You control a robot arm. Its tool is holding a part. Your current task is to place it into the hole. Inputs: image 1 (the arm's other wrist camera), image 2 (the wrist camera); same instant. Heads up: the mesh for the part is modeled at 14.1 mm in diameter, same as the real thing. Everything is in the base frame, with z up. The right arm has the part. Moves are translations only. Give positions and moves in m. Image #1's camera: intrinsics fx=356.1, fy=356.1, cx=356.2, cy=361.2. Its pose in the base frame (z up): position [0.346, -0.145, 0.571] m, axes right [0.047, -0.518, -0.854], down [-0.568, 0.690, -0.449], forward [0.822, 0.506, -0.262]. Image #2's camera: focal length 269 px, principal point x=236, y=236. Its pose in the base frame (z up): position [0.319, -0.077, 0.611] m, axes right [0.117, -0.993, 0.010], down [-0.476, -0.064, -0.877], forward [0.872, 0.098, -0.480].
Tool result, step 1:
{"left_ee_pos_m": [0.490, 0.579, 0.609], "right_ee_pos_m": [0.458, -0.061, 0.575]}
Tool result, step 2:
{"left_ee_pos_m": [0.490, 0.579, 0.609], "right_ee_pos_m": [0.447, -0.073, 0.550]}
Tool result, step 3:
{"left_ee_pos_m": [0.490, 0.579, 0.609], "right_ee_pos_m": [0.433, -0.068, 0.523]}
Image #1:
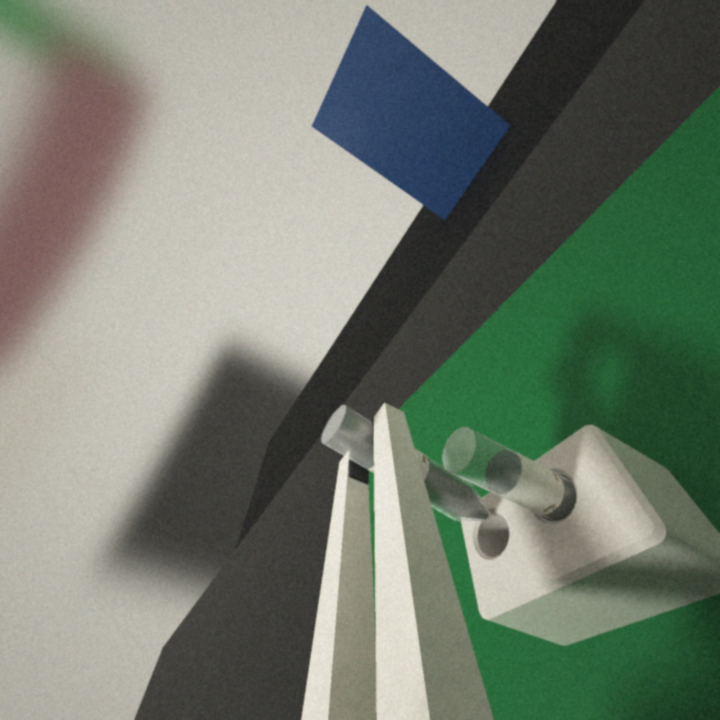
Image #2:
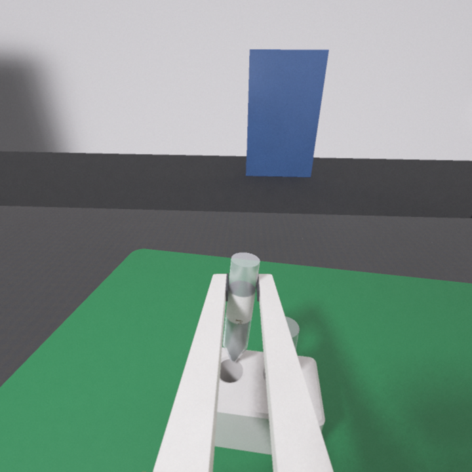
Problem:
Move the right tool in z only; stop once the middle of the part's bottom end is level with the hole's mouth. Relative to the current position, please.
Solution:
[0.000, 0.000, 0.000]
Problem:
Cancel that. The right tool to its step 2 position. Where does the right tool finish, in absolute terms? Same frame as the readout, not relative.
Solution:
[0.447, -0.073, 0.550]
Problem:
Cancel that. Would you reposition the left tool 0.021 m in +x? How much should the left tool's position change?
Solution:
[0.021, 0.000, 0.000]
